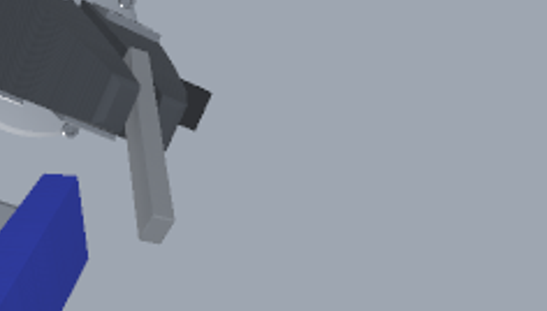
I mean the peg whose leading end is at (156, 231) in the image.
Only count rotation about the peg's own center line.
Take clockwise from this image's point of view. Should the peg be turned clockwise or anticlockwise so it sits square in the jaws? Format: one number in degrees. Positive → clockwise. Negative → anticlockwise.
+8
